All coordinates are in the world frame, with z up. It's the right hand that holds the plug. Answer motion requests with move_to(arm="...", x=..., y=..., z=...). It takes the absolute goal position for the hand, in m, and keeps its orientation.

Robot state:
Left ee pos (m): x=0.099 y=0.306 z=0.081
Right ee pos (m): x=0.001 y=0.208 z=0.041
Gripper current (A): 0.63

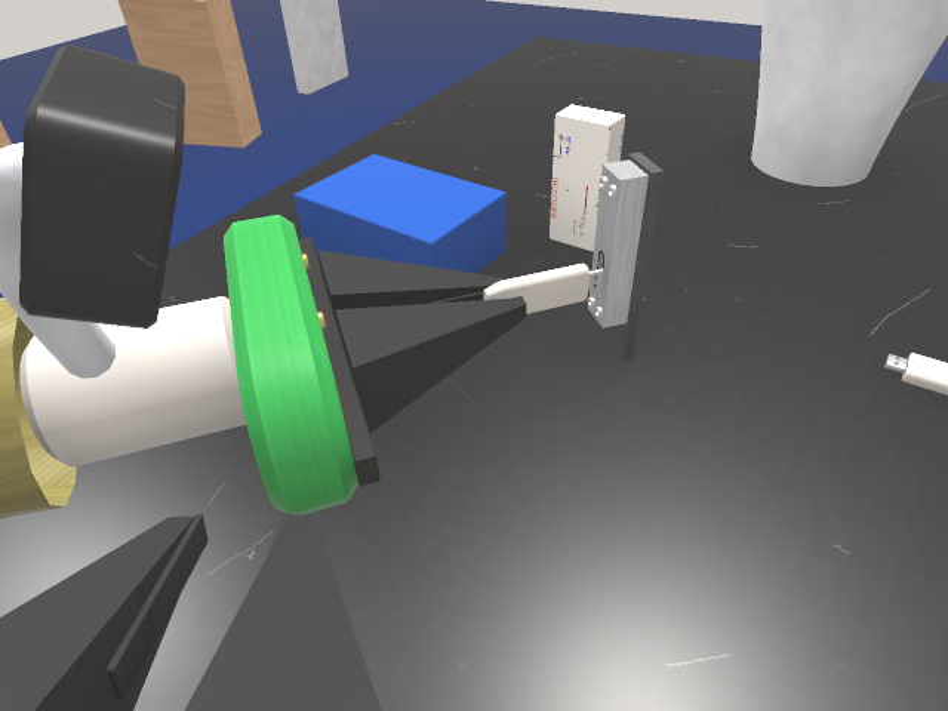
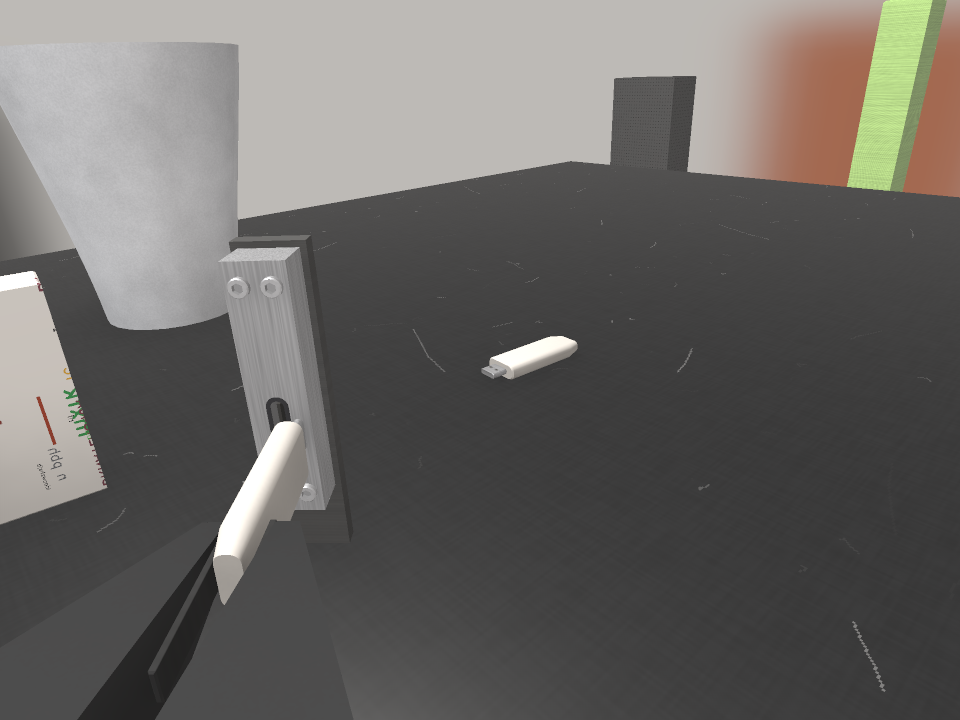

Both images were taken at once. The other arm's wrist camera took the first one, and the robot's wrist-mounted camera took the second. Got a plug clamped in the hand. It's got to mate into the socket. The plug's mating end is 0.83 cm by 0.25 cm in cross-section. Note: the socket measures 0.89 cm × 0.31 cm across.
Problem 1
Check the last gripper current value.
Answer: 0.63 A
